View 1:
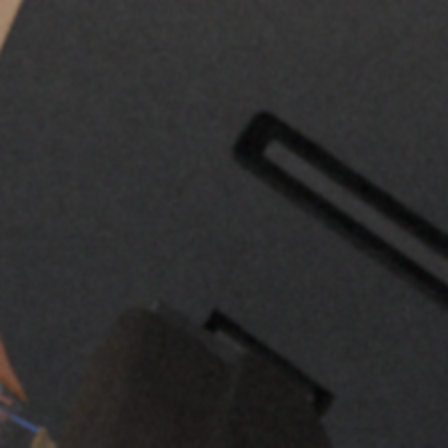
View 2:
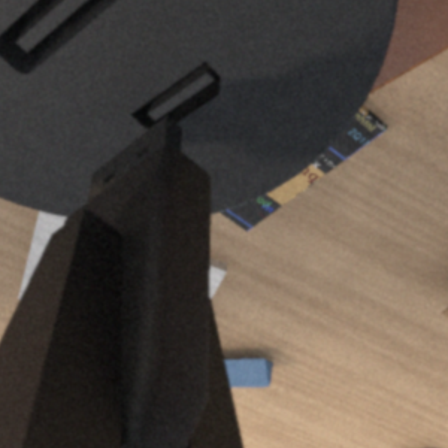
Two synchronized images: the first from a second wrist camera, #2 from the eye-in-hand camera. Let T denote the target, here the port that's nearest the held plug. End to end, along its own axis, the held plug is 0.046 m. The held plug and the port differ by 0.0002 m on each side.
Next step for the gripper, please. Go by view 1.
Swing the held plug's back end 4° left and 8° up in the image, pivoting on its tip. Shift the held plug 4.4 mm right and 2.8 mm down in the image. Then slide it straight in.
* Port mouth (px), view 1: (261, 372)
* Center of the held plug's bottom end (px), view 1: (207, 358)
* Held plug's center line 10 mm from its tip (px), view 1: (201, 405)
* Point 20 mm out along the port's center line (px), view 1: (242, 433)
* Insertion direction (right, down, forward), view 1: [0.11, 0.13, 0.99]
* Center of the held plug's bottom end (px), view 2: (141, 154)
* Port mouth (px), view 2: (179, 101)
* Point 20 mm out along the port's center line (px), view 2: (144, 206)
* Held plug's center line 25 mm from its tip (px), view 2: (124, 302)
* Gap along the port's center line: 7.1 mm
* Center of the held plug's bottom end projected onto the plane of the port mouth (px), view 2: (153, 120)
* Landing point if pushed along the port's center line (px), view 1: (216, 341)
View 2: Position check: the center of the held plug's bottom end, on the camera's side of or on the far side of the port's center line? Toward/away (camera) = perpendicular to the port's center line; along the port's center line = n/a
Far side
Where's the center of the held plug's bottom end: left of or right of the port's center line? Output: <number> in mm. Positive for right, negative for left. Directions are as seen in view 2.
-2.4
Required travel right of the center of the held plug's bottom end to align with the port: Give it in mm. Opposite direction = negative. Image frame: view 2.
2.4
